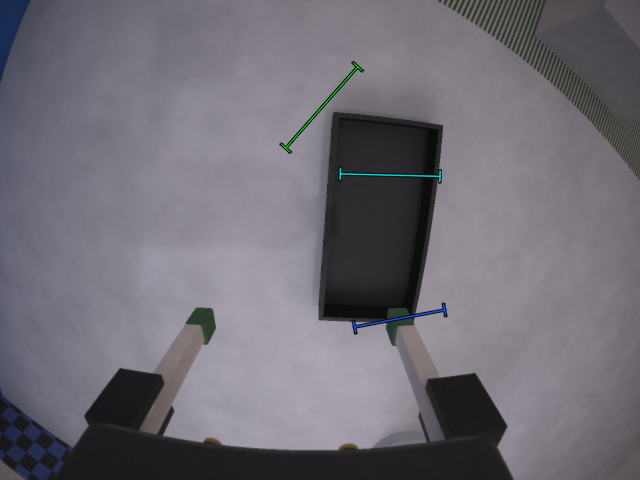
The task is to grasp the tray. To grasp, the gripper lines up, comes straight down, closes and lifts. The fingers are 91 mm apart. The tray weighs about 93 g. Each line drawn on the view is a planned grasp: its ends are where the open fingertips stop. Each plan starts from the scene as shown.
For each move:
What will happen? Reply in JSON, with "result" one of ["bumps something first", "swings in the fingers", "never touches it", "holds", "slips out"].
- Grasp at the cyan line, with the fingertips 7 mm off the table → {"result": "bumps something first"}
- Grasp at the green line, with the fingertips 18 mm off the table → {"result": "never touches it"}
